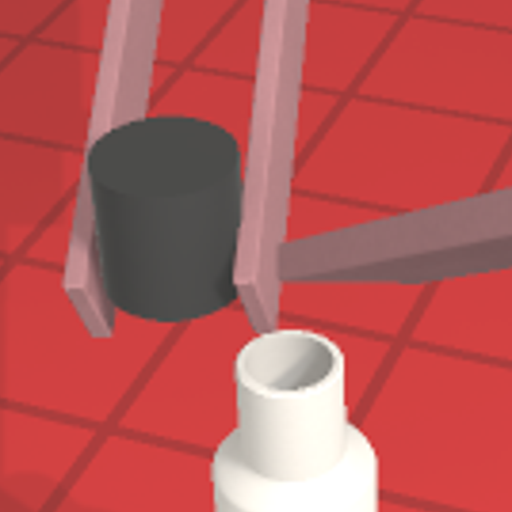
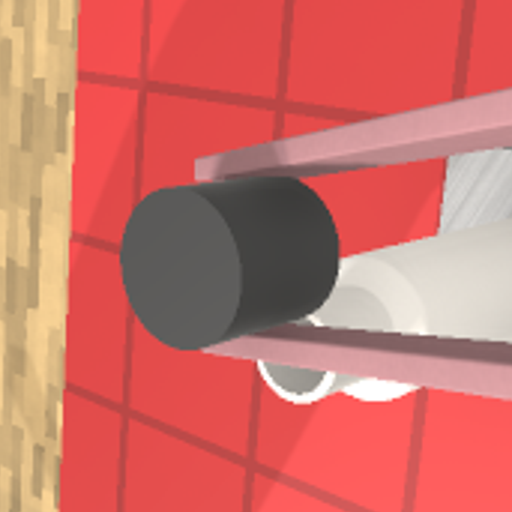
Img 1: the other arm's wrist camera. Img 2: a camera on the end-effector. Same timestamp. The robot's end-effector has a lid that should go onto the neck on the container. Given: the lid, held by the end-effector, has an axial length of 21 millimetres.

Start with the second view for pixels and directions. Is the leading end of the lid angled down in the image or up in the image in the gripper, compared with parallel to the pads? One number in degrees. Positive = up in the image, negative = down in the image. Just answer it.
6
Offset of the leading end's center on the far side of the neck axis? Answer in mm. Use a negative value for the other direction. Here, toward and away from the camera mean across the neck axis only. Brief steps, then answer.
The second view: leading end at (280, 247), neck at (293, 353)
The first view: leading end at (175, 279), neck at (289, 362)
Let g be the gap along the axis, d the offset away from the second view's camera, and s the offset downward in the second view
s ≈ -15.0 mm
In the second view it looks -3.0 mm out along the axis: 0.63 g + 0.77 d + 0.06 s = -3.0
In the first view it looks 12.5 mm out along the axis: 0.78 g - 0.63 d + 0.03 s = 12.5
Solving: g = 8.7 mm, d = -9.8 mm
=> -9.8
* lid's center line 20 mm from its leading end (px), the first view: (163, 159)
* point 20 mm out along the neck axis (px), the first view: (283, 245)
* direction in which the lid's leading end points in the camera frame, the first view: [0.02, 0.76, 0.65]
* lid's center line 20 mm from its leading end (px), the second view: (181, 268)
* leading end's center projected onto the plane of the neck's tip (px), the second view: (316, 240)
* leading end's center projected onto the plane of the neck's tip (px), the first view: (180, 327)
